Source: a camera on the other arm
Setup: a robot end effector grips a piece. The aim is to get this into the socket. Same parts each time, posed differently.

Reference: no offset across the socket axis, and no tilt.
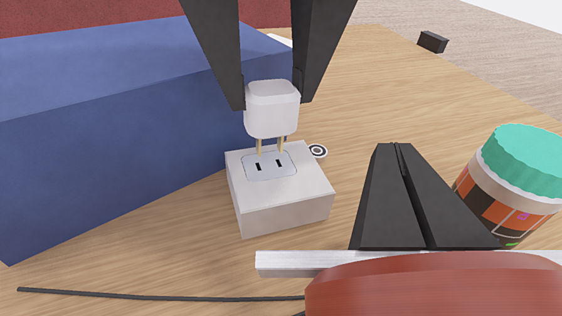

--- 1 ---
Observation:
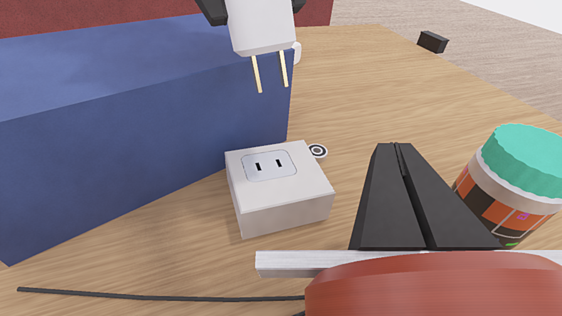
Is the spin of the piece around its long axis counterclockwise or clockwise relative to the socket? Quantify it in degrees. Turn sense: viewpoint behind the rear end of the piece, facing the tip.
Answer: 0 degrees

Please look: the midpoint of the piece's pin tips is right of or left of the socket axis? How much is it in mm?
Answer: 0.1 mm right

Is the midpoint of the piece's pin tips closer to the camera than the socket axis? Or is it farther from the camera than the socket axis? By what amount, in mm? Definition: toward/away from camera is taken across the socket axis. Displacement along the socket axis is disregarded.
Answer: 1.7 mm closer

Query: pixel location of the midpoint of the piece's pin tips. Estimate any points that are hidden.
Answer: (272, 89)

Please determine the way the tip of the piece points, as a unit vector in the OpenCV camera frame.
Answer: [0.16, 0.89, 0.43]

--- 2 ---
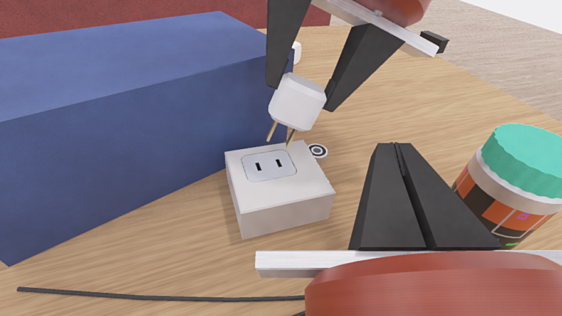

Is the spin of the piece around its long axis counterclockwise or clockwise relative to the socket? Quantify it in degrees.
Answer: 20 degrees clockwise

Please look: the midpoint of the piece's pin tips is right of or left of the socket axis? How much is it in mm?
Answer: 4.5 mm right

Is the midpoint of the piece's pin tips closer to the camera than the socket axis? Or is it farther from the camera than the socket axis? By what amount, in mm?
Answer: 12.0 mm farther

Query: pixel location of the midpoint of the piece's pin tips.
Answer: (277, 142)

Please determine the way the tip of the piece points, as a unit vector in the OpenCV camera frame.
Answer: [-0.40, 0.76, 0.52]

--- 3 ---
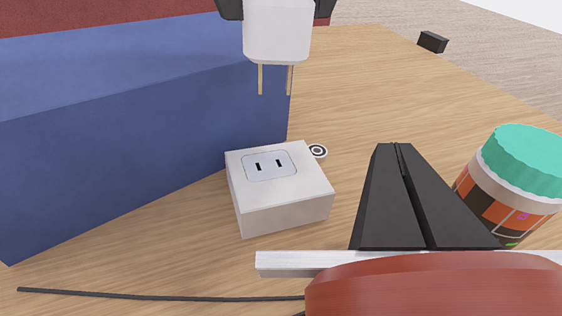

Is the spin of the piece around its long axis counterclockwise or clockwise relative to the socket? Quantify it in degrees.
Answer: 14 degrees clockwise

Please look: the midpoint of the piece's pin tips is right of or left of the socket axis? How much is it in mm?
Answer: 1.1 mm right

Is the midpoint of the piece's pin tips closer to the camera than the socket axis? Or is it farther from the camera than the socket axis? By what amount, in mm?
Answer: 4.6 mm closer

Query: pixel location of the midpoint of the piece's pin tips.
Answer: (273, 91)

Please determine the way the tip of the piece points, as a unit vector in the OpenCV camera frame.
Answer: [-0.07, 0.73, 0.68]

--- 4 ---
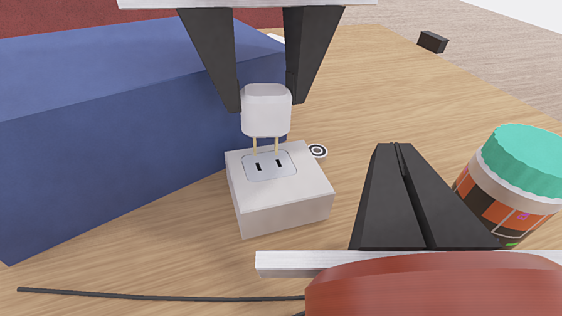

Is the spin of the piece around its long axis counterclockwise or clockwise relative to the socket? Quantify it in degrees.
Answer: 11 degrees clockwise

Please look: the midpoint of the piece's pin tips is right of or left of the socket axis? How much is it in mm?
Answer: 2.2 mm left

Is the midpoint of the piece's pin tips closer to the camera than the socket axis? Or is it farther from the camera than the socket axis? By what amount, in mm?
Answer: 5.8 mm farther

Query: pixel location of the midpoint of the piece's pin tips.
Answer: (265, 153)

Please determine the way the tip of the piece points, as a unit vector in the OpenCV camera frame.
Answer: [-0.05, 0.78, 0.63]

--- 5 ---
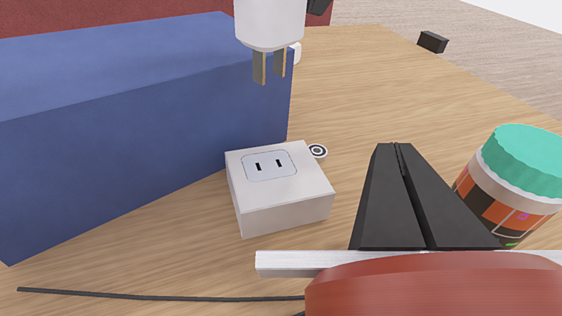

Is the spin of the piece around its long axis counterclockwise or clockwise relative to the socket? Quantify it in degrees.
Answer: 29 degrees counterclockwise

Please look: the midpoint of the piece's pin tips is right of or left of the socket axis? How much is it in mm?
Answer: 1.4 mm left

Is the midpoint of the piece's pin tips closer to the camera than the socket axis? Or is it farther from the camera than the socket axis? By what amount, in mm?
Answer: 1.6 mm closer

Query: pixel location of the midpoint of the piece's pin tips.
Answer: (269, 78)

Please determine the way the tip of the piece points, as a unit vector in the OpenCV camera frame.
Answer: [-0.06, 0.73, 0.68]

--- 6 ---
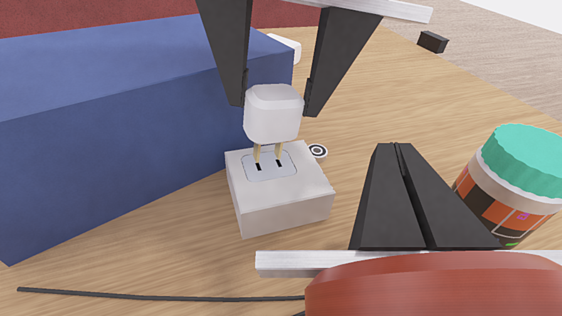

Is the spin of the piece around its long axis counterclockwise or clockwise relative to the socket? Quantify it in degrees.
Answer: 4 degrees counterclockwise

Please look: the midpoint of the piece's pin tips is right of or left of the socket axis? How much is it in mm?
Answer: 1.4 mm left

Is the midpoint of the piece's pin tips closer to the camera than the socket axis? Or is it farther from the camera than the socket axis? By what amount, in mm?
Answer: 5.3 mm closer

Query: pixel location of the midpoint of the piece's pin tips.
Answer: (266, 157)

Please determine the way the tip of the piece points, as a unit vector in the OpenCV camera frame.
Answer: [-0.15, 0.74, 0.66]

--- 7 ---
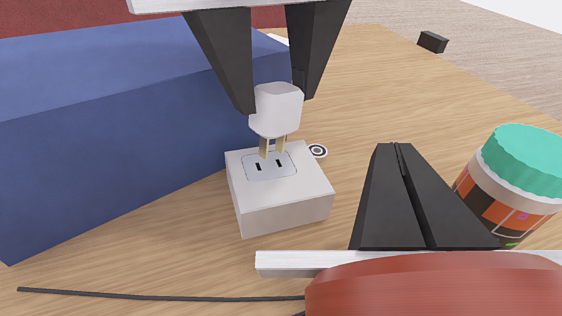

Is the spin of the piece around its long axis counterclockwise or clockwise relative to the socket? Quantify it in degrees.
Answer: 24 degrees counterclockwise

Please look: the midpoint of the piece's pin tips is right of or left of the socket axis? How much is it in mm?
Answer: 1.2 mm right

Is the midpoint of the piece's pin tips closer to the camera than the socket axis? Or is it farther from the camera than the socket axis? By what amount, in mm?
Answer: 2.4 mm farther

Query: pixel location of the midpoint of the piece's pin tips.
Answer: (271, 154)

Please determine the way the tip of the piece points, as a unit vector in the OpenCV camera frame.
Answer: [-0.12, 0.82, 0.56]
